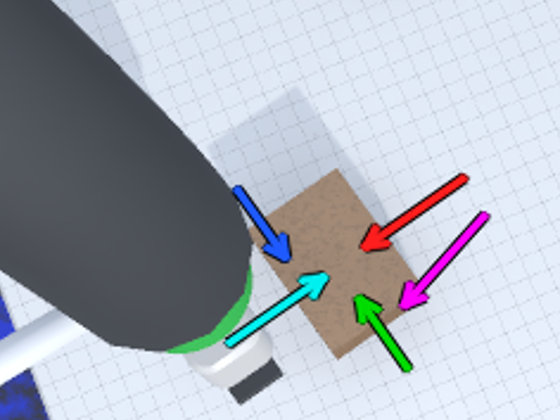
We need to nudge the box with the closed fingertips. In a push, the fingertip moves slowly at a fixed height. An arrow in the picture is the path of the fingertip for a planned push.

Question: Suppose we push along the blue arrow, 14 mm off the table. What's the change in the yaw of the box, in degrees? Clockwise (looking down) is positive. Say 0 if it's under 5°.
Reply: -14
